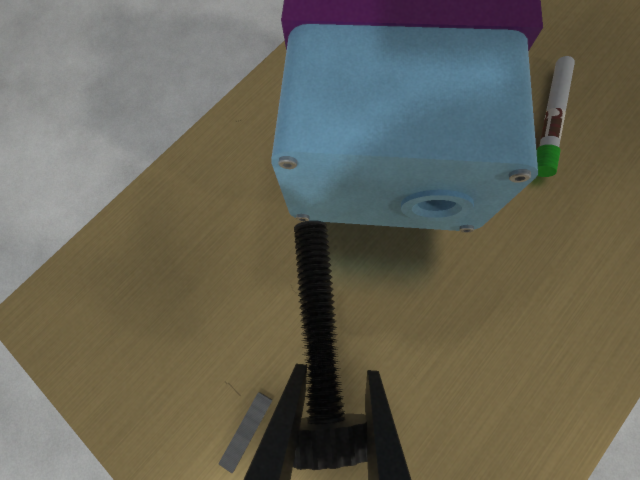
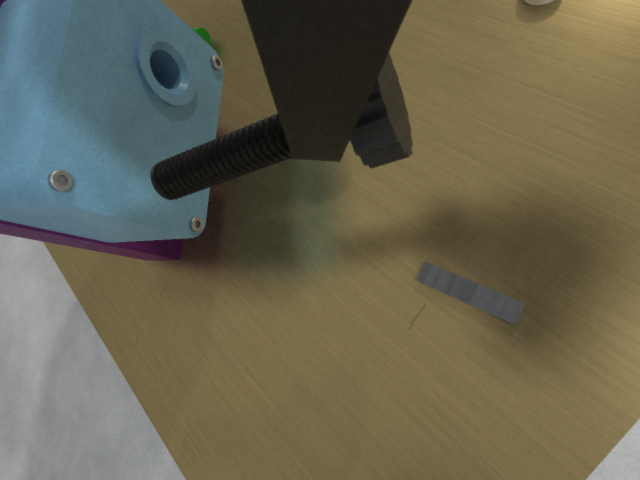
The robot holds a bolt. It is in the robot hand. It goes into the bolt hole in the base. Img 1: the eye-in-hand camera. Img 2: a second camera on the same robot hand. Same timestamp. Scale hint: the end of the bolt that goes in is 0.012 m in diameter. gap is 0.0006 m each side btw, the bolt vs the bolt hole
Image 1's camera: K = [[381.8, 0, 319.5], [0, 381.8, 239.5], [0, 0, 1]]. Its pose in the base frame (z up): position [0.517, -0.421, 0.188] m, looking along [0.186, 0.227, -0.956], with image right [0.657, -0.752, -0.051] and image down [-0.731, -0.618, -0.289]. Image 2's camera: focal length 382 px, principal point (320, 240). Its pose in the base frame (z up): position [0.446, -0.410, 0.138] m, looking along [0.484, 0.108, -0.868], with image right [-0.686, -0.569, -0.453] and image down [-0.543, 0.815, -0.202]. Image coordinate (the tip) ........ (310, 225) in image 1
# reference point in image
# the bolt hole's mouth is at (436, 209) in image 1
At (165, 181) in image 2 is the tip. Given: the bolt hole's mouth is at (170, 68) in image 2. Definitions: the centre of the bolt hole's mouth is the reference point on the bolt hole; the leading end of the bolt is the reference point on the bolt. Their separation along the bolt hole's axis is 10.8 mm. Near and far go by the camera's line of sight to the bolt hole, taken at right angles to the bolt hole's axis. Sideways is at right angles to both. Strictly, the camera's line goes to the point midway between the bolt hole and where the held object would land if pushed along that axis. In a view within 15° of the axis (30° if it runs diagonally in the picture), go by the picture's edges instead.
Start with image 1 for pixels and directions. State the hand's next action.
Tilt the bolt's back end 10.0 degrees left, pivoting on its tip. Shift the bolt 43.5 mm right and 6.7 mm to the far side. Then slide it straight in.
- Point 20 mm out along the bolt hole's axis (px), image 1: (436, 263)
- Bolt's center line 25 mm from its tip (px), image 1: (316, 297)
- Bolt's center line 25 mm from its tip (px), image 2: (230, 156)
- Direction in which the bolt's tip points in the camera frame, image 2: [-0.88, 0.21, 0.42]
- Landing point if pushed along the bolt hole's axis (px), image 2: (141, 185)
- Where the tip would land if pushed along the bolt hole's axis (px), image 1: (313, 197)
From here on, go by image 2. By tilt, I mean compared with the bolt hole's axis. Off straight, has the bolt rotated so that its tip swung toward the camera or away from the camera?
Toward the camera
